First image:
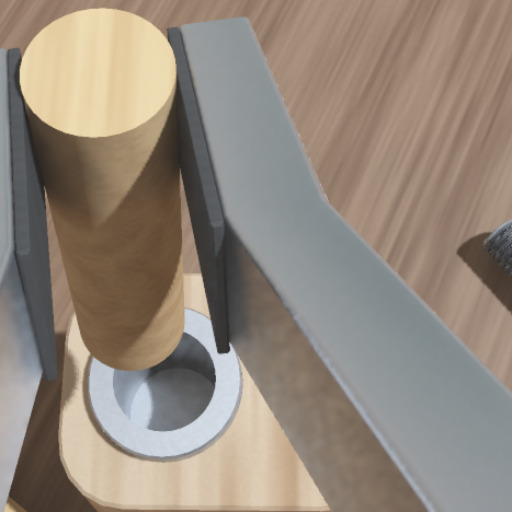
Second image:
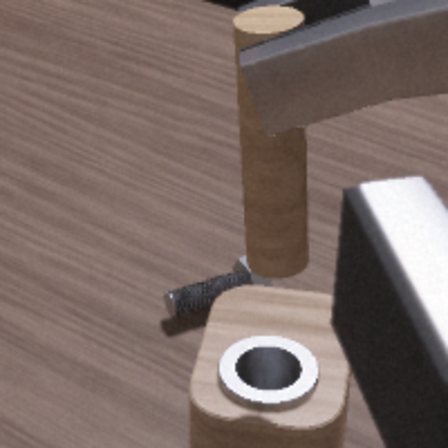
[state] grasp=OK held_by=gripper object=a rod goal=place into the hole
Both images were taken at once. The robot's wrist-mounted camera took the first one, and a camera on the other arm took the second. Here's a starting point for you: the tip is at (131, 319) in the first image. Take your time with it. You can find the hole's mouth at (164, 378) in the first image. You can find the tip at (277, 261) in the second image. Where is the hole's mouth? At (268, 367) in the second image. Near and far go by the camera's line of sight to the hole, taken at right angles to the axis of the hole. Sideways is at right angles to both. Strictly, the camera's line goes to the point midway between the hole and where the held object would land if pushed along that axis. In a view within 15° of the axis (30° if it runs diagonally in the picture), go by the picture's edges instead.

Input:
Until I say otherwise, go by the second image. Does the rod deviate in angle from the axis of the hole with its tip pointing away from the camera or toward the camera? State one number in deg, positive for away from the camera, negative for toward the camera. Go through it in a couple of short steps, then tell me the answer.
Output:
If it were straight, the rod would be seen about 52° from end-on
It's seen about 57° from end-on
Its tail end leans 57 - 52 = 5° away from the camera, so its tip points toward the camera
So: -5

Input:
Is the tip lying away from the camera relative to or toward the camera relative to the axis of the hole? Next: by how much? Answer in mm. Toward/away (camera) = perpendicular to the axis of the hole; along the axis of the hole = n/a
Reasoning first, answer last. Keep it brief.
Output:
The second image: tip at (277, 261), hole at (268, 367)
The first image: tip at (131, 319), hole at (164, 378)
Let g be the gap along the axis, d the offset away from the second image's camera, and s the offset to the right in the second image
s ≈ 1.3 mm
In the second image it looks 27.6 mm out along the axis: 0.74 g + 0.68 d = 27.6
In the first image it looks -1.6 mm across the axis (right is positive): 0.97 d - 0.24 s = -1.6
Solving: g = 38.5 mm, d = -1.3 mm
So: toward, 1.3 mm
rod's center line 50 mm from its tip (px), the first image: (109, 151)
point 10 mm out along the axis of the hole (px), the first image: (158, 363)
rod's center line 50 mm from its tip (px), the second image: (270, 84)
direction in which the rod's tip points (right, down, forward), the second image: [0.12, 0.82, 0.56]
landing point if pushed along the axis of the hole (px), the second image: (273, 371)
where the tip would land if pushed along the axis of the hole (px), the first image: (157, 386)
